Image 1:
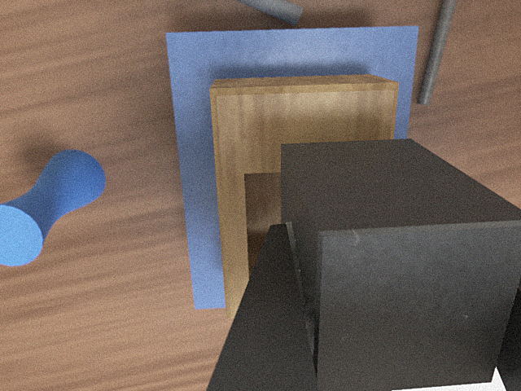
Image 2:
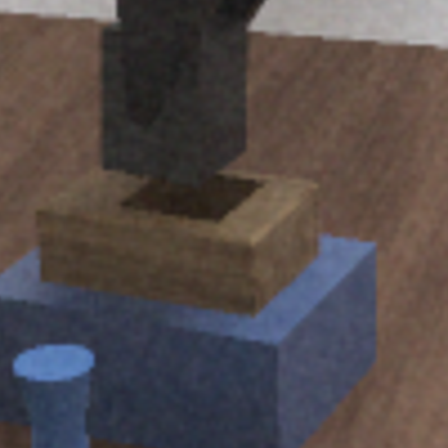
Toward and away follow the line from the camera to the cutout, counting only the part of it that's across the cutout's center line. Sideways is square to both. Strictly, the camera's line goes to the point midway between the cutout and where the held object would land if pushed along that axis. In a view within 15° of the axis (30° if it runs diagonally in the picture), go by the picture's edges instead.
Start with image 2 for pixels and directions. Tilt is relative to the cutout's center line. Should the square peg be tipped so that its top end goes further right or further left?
left

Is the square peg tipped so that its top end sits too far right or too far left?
right

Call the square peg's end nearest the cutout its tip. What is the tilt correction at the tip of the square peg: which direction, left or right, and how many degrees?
Right, 2°

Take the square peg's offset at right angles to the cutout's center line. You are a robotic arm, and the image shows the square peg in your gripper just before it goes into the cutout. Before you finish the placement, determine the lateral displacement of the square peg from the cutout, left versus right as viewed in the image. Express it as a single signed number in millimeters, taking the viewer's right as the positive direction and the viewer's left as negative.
-4.7 mm

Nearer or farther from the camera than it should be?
farther
